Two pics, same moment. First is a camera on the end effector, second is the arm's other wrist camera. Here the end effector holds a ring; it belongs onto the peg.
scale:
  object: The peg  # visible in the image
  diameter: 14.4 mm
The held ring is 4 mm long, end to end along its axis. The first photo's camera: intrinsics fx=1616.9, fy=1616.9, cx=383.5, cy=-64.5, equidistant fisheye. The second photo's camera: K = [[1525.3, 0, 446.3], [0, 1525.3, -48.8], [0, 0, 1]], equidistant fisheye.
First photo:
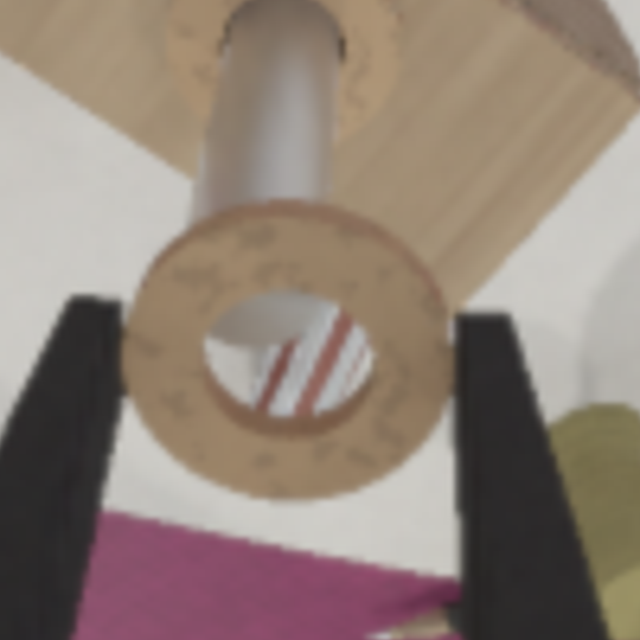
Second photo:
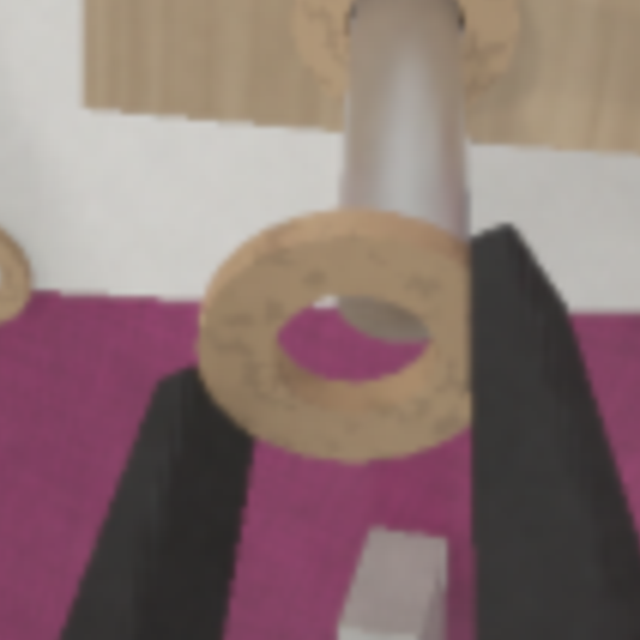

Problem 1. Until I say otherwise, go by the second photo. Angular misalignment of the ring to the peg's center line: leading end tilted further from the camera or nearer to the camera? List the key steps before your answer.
If it were straight, the ring would be seen about 39° from end-on
It's seen about 43° from end-on
Its back end leans 43 - 39 = 4° further from the camera, so its leading end points nearer to the camera
=> Nearer

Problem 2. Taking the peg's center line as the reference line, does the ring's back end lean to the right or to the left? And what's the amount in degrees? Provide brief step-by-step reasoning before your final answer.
Leading end at (354, 325)
10 mm back along its center line: (354, 398)
If it were straight, that would be at (350, 393)
The difference has a component of 4.2 px to the right
At about 10.86 px/mm, that's 4.2 / 10.86 = 0.4 mm
Its back end leans asin(0.4 / 10) = 2° that way, so its leading end points to the left
=> 2 degrees right
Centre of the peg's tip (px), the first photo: (249, 287)
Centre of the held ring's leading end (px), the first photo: (289, 344)
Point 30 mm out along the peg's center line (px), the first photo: (222, 485)
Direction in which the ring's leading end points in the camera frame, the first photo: [-0.01, -0.26, 0.96]
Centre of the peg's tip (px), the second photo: (403, 287)
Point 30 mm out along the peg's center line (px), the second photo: (401, 498)
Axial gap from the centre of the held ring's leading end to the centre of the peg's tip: 6.1 mm
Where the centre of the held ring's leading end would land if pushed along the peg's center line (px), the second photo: (356, 288)
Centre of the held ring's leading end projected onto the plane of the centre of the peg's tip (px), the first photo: (292, 308)
